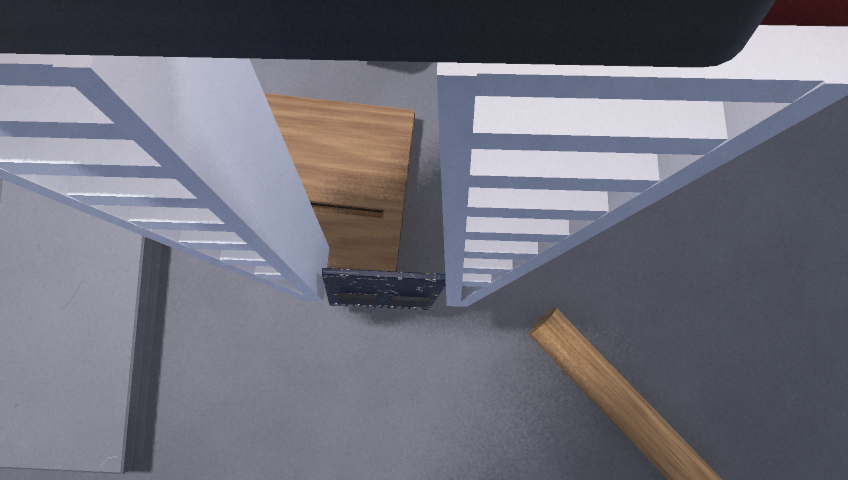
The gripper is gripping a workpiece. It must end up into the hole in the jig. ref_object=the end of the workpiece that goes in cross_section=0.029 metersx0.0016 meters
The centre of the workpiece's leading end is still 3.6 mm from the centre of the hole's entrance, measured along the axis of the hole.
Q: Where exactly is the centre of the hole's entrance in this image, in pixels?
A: (333, 208)
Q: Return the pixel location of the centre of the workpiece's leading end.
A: (379, 305)
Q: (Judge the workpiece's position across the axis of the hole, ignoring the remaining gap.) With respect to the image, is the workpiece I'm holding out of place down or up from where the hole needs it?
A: down
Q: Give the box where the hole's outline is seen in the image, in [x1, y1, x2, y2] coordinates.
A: [284, 199, 382, 217]
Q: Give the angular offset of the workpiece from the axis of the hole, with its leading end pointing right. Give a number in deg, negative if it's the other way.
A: -5.6
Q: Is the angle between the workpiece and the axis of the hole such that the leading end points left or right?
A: Left
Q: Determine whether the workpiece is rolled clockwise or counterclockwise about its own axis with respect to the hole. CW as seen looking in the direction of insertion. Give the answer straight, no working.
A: Counterclockwise
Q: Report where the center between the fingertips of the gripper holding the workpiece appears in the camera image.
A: (386, 276)
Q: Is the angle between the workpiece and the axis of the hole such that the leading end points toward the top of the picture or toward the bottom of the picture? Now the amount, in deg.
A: Down, 10.7 degrees
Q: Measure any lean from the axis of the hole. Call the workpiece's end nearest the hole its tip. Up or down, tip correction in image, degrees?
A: Up 10.7°
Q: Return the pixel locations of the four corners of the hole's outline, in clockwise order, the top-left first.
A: (285, 199), (382, 210), (381, 217), (284, 206)
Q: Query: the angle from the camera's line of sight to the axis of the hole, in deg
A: 11.0 degrees
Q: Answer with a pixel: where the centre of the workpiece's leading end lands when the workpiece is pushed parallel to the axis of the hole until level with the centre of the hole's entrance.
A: (380, 305)
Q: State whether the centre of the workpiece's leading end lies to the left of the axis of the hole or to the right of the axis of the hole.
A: Right
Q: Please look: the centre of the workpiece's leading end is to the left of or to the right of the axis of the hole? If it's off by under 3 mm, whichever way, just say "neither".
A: Right
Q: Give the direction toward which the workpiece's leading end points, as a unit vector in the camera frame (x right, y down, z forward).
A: [-0.11, 0.27, 0.96]
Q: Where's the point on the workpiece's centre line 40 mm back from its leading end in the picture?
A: (385, 276)
